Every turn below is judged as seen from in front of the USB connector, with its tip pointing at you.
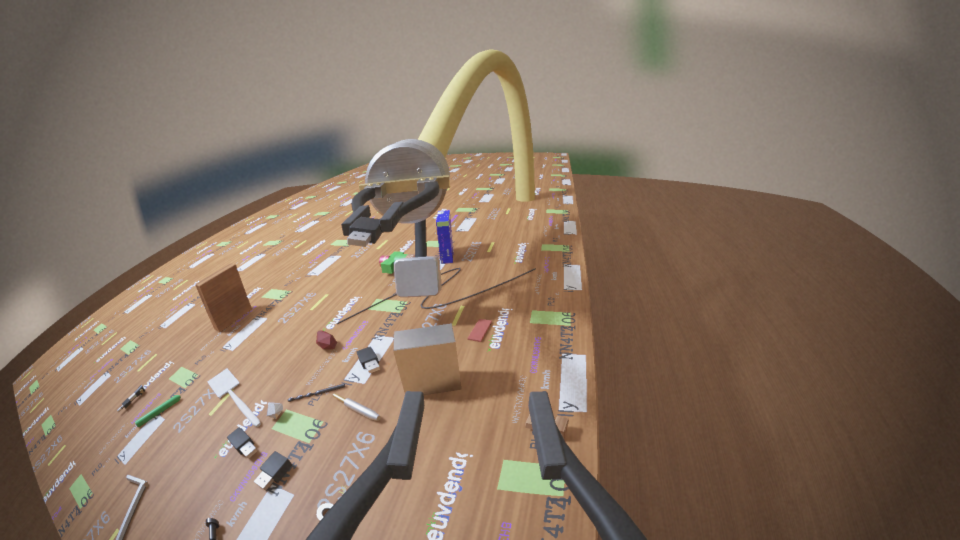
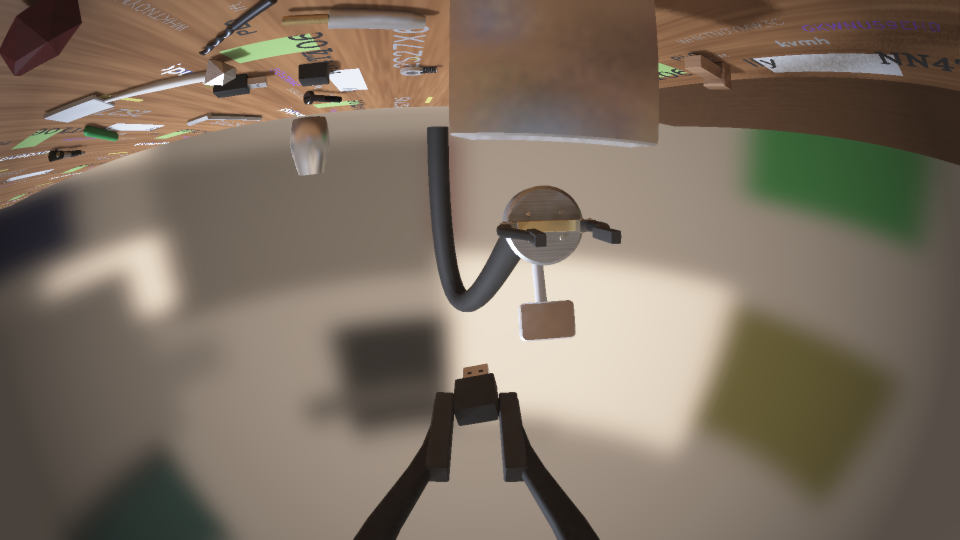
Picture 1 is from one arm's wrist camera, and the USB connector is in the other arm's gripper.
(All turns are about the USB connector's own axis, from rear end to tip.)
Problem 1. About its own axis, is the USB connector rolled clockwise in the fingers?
Yes

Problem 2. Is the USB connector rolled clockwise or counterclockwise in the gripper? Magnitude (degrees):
Clockwise, 13 degrees
